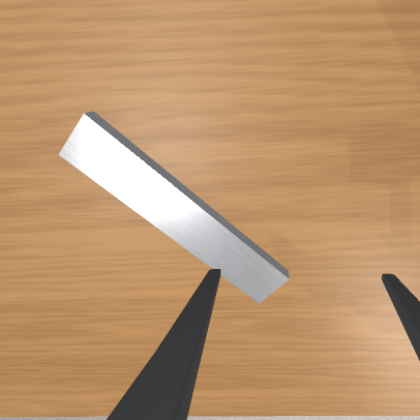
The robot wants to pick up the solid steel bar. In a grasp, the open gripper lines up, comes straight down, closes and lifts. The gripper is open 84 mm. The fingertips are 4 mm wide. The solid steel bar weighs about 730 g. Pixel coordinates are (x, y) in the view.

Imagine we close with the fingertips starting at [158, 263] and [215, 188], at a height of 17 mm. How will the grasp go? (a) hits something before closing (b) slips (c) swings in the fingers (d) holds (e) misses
e
